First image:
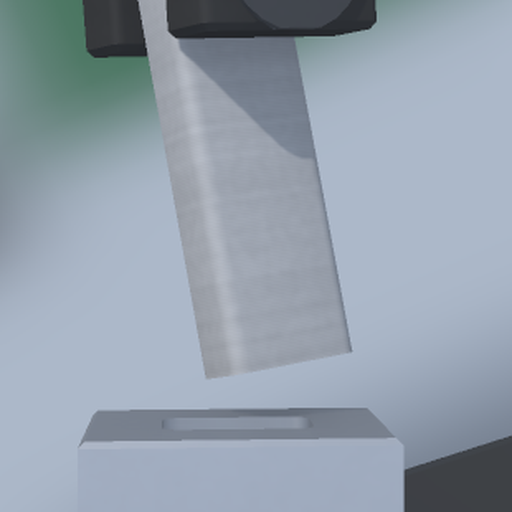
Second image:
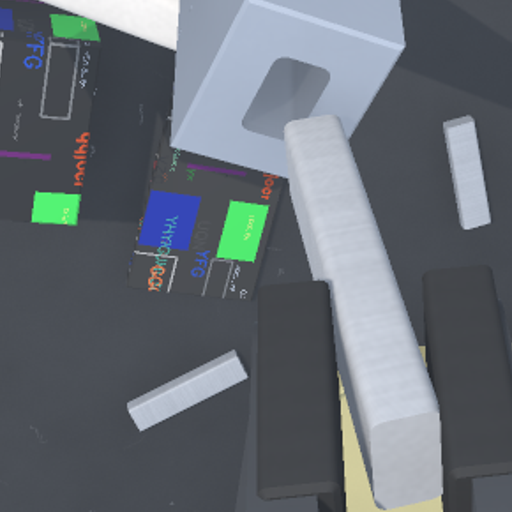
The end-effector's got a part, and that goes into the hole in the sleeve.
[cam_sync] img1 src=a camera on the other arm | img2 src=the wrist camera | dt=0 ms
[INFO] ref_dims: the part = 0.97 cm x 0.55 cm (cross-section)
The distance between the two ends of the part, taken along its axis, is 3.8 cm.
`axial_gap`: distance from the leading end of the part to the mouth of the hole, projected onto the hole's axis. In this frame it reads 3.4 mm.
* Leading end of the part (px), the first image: [279, 365]
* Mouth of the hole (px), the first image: [237, 423]
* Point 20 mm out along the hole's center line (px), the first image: [236, 122]
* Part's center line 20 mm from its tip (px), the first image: [228, 84]
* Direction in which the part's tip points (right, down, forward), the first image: [0.18, 0.98, -0.05]
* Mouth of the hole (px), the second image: [285, 100]
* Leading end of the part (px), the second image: [315, 158]
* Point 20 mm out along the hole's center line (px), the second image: [289, 257]
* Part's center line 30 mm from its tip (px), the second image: [384, 382]
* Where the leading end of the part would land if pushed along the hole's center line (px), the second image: [314, 134]
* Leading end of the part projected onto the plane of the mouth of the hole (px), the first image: [279, 414]
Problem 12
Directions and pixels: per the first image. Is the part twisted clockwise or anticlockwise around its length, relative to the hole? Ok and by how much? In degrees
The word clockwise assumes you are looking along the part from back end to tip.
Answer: Anticlockwise, 27°
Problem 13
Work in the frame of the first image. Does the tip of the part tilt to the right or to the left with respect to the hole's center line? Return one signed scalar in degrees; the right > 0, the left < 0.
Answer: 10
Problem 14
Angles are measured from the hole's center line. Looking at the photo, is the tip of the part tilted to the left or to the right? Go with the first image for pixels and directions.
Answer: To the right.
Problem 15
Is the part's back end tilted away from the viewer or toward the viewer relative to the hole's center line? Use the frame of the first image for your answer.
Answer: Away
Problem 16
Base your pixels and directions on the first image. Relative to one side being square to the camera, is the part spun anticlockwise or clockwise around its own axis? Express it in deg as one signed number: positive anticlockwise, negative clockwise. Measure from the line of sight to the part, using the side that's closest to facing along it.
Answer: 30
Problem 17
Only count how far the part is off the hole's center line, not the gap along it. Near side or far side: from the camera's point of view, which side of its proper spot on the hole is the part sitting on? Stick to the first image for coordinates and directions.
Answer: Far side
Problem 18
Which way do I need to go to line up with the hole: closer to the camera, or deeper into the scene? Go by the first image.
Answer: Closer to the camera.
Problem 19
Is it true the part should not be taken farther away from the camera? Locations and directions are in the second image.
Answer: Yes
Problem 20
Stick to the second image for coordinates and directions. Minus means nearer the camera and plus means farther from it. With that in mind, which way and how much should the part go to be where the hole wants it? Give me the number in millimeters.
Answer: -4.6 mm
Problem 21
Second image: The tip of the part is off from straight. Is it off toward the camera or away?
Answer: away
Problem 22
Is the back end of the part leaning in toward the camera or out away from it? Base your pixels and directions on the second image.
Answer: toward
